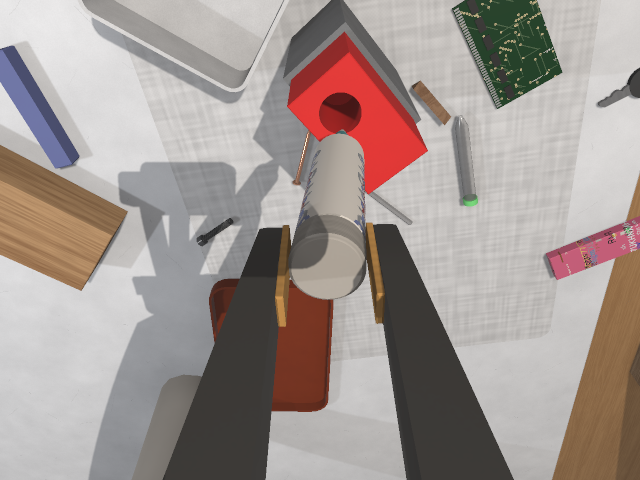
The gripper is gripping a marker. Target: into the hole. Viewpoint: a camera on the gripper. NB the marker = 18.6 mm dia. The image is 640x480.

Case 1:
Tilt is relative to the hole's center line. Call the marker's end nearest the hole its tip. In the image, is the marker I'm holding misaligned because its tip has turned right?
Yes

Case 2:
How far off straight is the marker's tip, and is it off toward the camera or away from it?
6°, away from the camera

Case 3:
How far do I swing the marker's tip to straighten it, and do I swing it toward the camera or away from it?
6°, toward the camera

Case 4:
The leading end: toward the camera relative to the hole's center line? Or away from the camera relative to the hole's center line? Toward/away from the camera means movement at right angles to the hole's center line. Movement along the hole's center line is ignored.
Away

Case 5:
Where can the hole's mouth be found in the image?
(340, 113)

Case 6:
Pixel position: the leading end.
(342, 131)

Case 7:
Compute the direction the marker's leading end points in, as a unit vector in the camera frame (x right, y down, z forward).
[0.06, -0.48, 0.87]

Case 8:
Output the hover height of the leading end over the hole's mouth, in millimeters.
20

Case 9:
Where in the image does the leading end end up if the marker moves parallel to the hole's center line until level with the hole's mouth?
(340, 115)
